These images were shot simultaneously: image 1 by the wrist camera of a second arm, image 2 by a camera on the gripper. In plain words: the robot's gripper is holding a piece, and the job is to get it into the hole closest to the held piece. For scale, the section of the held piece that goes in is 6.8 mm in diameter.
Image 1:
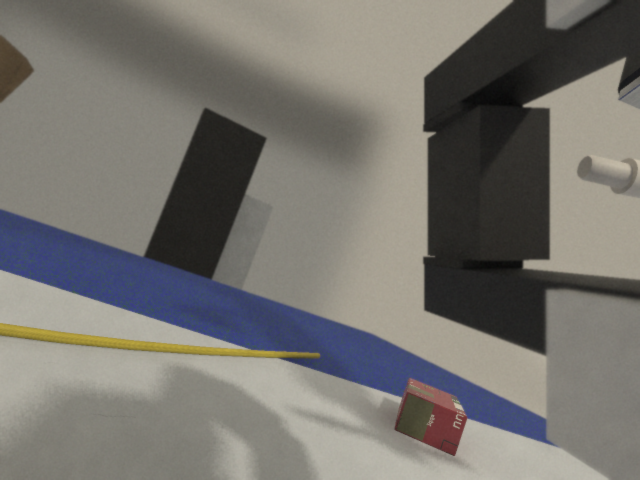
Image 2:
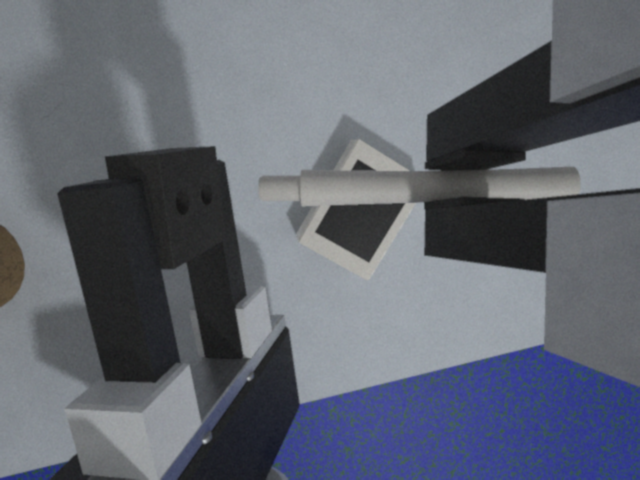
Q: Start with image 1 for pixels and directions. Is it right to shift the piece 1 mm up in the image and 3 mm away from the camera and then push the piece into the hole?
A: No. That move goes the wrong way. Tilt the piece's rear end 11° up in the image and 4° away from the camera, pivoting on its tip. Shift the piece 1 mm up in the image and 3 mm towards the camera. Then slide it straight in.
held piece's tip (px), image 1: (584, 167)
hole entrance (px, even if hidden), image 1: (508, 161)
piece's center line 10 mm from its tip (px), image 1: (619, 175)
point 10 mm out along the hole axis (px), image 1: (545, 162)
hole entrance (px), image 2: (182, 202)
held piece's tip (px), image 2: (260, 188)
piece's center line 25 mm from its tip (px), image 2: (353, 187)
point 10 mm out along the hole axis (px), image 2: (215, 202)
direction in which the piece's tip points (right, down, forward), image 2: [-1.00, 0.01, 0.03]
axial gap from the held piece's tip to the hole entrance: 23 mm
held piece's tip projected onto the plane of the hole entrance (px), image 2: (181, 190)
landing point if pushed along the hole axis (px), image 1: (501, 165)
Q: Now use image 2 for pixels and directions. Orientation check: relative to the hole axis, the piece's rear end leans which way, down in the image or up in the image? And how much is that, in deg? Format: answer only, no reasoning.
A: 0°
